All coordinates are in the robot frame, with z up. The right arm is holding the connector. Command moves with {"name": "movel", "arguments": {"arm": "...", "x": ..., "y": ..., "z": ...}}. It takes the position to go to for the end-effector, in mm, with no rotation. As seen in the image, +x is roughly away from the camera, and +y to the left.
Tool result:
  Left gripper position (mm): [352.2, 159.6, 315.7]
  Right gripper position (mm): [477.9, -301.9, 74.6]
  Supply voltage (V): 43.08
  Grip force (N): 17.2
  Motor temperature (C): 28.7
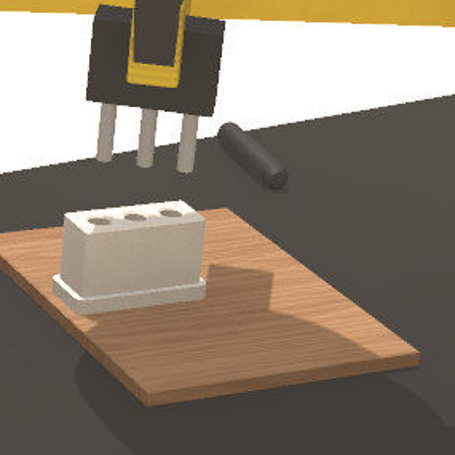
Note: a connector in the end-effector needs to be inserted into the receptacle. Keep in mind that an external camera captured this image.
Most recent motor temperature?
28.7 C

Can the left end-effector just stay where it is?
{"name": "movel", "arguments": {"arm": "left", "x": 352.2, "y": 159.6, "z": 315.7}}
